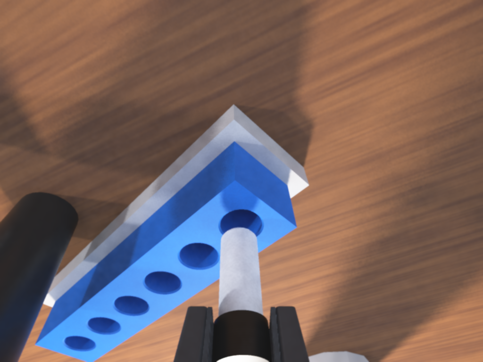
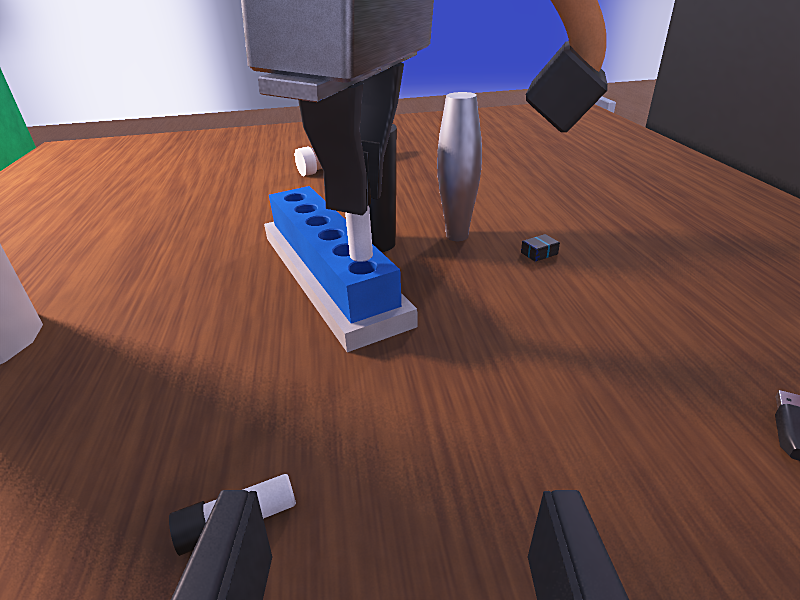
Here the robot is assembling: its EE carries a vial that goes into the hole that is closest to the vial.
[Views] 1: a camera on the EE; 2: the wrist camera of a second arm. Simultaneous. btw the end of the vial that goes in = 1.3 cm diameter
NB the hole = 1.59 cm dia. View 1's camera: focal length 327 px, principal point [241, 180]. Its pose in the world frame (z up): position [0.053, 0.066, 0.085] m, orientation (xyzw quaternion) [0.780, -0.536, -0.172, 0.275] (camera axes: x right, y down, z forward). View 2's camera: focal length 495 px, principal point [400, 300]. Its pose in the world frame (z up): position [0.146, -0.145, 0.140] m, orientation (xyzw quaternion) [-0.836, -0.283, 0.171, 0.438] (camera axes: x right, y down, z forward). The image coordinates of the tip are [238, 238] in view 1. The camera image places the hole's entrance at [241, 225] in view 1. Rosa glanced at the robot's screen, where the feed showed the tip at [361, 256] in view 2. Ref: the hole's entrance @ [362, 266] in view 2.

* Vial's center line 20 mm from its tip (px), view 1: [240, 286]
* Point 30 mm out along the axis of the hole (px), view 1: [243, 296]
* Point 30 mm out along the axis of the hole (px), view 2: [358, 218]
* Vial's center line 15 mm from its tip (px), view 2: [359, 232]
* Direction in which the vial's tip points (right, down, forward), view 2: [0.04, 0.83, 0.56]
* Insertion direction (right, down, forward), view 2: [0.04, 0.83, 0.56]
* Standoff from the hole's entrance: 6.0 mm
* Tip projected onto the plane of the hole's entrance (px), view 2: [362, 265]
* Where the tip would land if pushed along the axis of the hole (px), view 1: [238, 226]
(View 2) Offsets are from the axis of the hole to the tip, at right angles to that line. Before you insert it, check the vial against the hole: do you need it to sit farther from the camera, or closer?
Closer
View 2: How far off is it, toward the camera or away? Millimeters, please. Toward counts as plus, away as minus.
-1.1 mm
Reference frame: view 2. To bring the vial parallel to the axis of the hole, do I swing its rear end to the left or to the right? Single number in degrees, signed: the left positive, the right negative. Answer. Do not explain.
0
